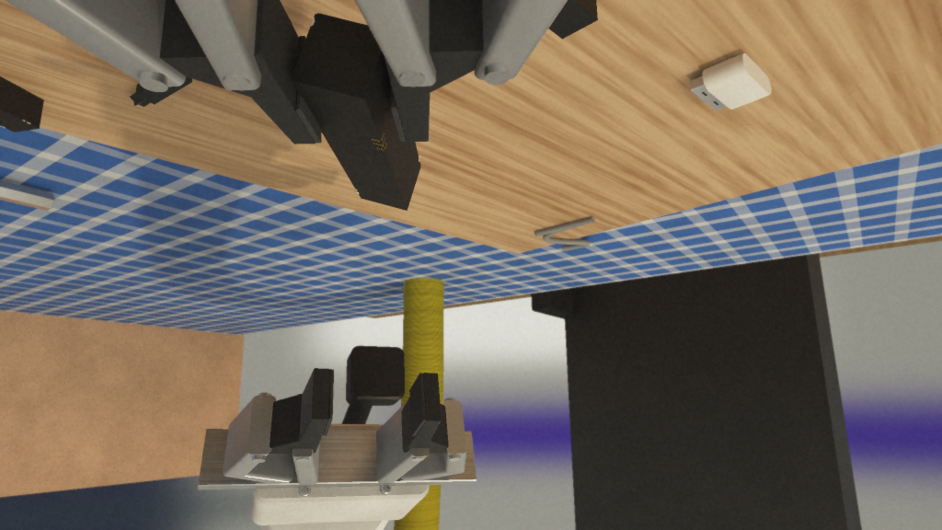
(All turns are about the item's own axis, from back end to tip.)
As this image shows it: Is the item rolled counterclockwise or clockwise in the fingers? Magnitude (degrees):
Clockwise, 17°
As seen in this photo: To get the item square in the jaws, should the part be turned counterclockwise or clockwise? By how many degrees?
Counterclockwise, 17°
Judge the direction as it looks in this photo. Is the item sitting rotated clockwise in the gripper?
Yes
